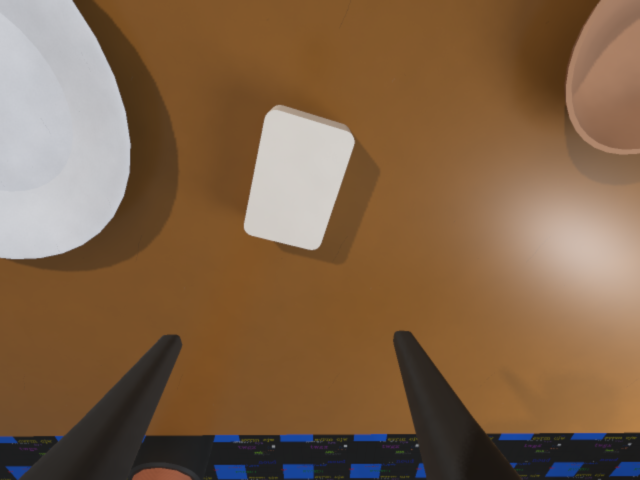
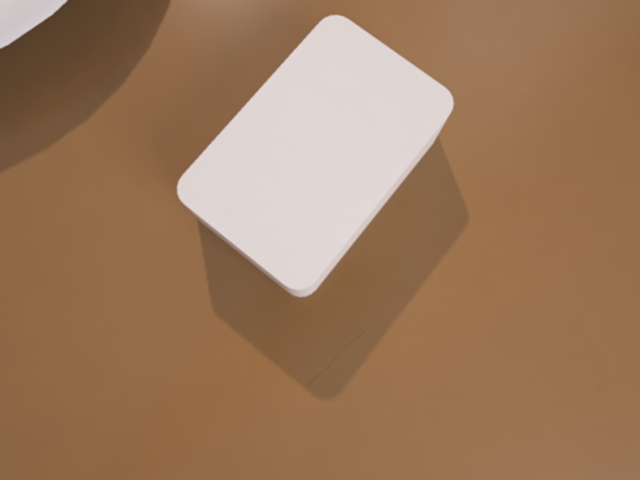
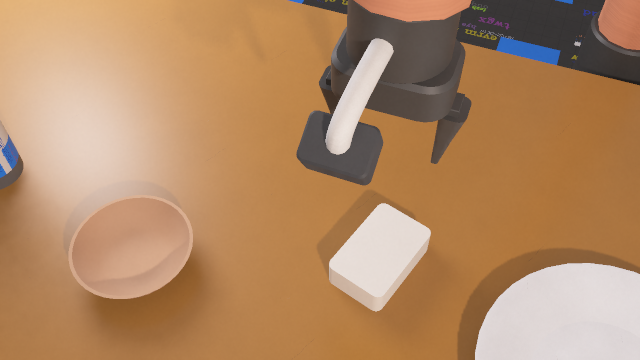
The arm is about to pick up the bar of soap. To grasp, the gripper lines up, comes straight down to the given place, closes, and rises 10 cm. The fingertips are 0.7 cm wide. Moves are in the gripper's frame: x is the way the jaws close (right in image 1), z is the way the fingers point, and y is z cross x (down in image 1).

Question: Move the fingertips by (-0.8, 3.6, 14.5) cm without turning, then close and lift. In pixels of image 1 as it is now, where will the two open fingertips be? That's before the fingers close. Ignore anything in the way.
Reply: (252, 229) and (337, 227)

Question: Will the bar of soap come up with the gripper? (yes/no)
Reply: no

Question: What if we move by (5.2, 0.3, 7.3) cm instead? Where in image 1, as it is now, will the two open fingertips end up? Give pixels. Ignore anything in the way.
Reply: (338, 234) and (463, 232)

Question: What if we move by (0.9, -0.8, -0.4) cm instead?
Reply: (201, 328) and (430, 324)

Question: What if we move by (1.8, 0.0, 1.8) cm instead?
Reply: (250, 300) and (432, 297)

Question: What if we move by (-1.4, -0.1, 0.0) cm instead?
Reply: (132, 339) and (345, 335)

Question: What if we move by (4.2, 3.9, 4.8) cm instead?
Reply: (321, 322) and (450, 320)

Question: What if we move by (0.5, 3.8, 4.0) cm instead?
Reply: (242, 332) and (377, 330)

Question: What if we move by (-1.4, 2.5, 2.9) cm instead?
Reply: (187, 332) and (339, 329)

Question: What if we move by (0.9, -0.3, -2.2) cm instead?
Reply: (179, 404) and (450, 399)
